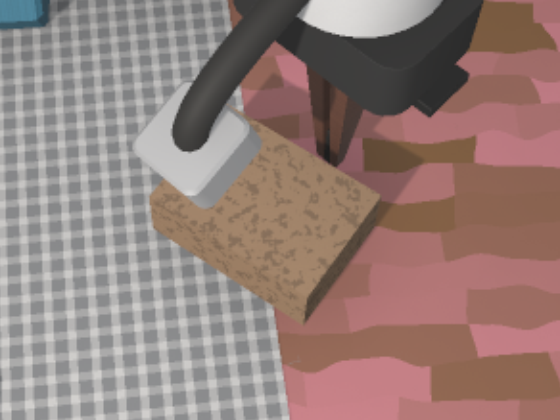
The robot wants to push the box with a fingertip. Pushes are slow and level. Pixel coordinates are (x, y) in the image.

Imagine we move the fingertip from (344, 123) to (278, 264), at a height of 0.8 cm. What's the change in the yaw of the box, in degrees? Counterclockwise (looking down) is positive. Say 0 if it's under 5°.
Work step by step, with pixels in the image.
In the image, it goes mostly down.
The center of mass is at (264, 212). Projected to the push's height, it's at (263, 219).
The push's line passes right of the center of mass.
Pushing down, right of the center of mass, turns it clockwise.
Answer: -39
